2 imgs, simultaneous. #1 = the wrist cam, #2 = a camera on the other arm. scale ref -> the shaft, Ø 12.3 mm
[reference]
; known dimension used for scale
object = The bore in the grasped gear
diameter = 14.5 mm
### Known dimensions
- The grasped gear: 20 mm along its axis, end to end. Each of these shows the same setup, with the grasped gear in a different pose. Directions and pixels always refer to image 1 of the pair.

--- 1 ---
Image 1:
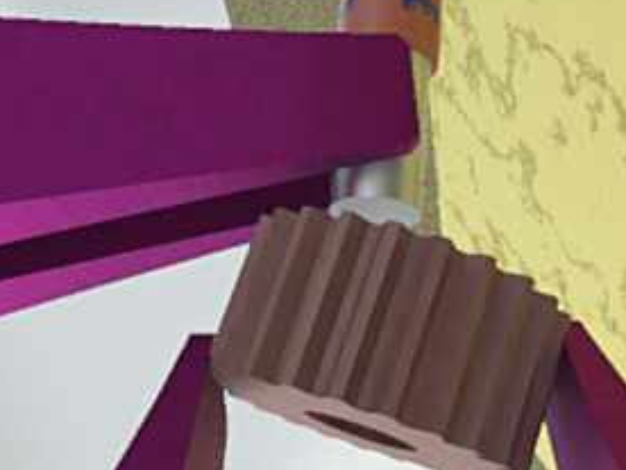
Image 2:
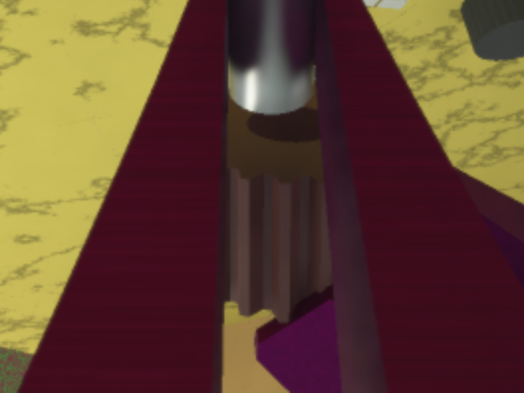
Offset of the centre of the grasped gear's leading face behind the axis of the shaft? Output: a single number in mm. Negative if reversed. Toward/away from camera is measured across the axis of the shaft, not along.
-4

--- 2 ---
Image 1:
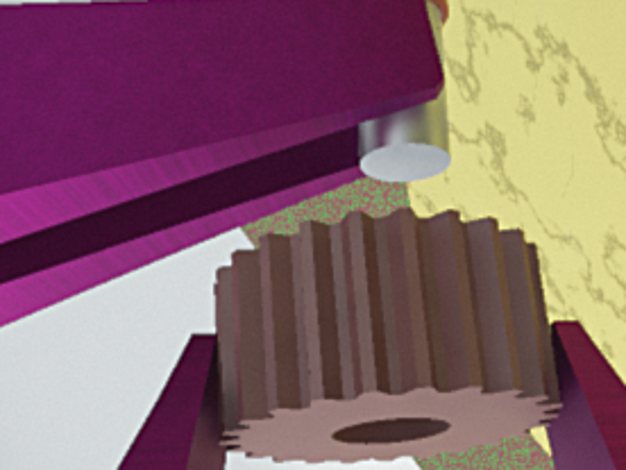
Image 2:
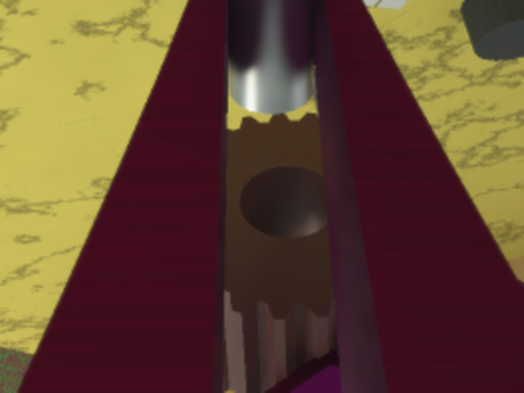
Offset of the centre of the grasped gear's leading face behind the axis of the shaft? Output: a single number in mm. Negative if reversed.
-2

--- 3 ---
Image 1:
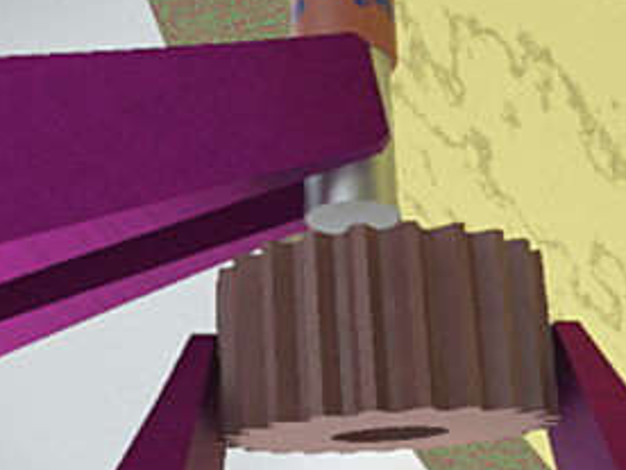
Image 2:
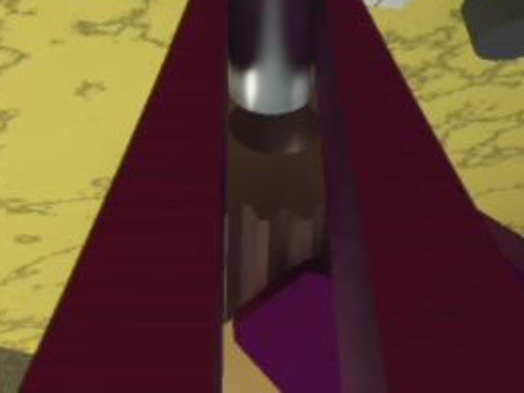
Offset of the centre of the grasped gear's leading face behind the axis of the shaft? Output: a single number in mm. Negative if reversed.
-1

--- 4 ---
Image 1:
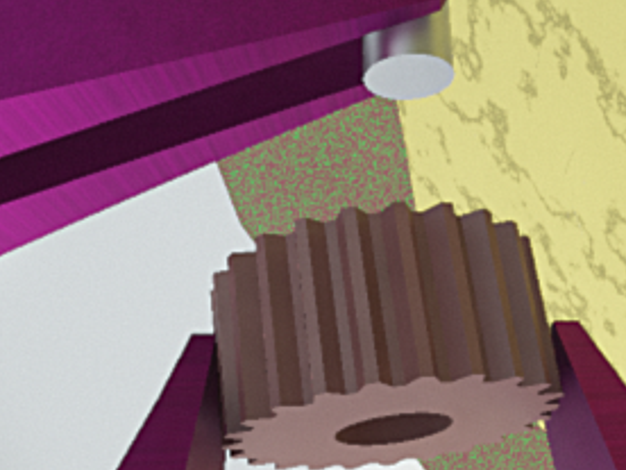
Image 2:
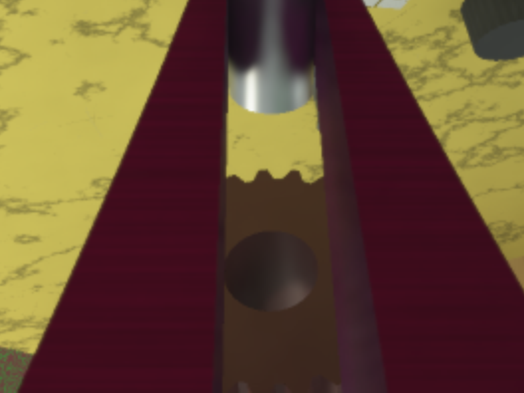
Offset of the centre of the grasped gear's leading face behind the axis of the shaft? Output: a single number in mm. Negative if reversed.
0
